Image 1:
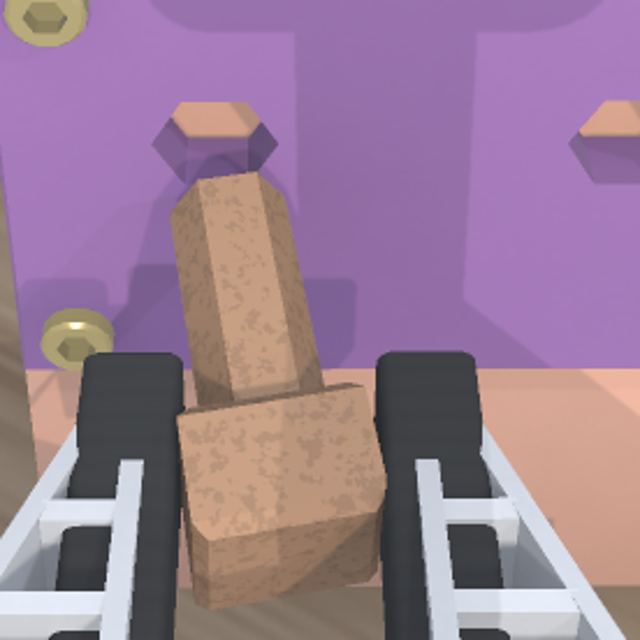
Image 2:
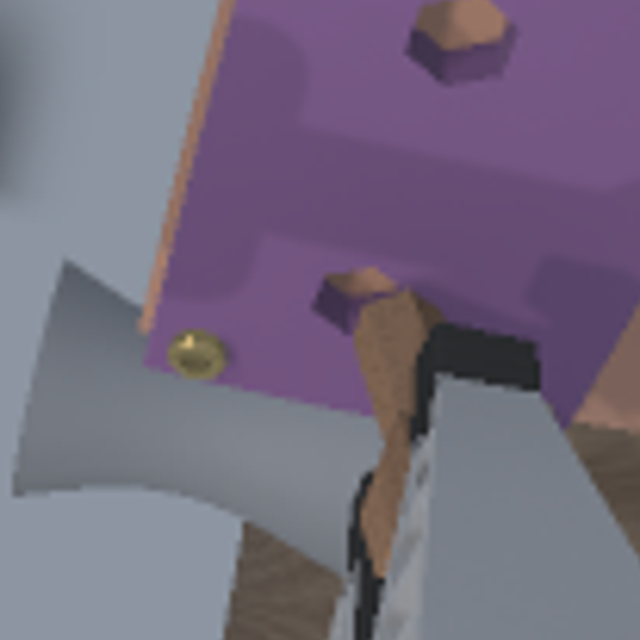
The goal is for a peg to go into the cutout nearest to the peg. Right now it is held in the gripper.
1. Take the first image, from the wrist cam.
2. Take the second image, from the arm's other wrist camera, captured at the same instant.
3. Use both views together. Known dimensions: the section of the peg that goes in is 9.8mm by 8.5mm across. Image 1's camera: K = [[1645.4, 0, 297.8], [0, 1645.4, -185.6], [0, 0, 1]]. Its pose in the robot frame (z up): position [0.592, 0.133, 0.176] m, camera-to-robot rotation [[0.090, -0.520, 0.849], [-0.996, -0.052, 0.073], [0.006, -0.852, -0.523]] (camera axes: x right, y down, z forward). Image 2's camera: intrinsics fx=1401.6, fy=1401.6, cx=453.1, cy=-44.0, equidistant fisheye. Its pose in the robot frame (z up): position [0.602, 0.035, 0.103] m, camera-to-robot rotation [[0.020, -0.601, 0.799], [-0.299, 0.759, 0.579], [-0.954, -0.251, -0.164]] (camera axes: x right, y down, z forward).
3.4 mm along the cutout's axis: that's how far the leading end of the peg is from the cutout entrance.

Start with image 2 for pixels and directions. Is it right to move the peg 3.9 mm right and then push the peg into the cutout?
Not yet. That move goes the wrong way. Tilt the peg's tail end 14° left and 7° to the far side, pivoting on its tip. Shift the peg 3.9 mm left. Then slide it straight in.
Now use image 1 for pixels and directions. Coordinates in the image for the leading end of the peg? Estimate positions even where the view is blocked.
(227, 205)
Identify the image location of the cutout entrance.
(215, 144)
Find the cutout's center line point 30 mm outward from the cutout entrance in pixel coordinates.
(200, 445)
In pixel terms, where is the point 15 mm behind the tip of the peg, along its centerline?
(256, 369)
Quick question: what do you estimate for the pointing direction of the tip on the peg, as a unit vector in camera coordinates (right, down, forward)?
[-0.18, -0.67, 0.72]
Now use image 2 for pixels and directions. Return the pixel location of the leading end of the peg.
(397, 326)
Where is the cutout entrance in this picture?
(360, 302)
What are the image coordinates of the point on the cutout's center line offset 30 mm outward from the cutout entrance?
(348, 535)
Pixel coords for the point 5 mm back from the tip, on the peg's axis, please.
(408, 356)
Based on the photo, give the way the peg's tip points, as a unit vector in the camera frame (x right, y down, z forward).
[-0.25, -0.41, 0.88]
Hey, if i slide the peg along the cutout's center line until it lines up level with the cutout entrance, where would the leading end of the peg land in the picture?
(397, 303)
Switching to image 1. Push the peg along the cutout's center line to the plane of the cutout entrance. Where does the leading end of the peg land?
(228, 176)
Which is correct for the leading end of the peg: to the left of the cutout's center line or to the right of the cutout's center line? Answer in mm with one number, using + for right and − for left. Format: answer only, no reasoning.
1.3
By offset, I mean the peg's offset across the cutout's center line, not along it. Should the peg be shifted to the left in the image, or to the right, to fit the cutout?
It should be shifted to the left.
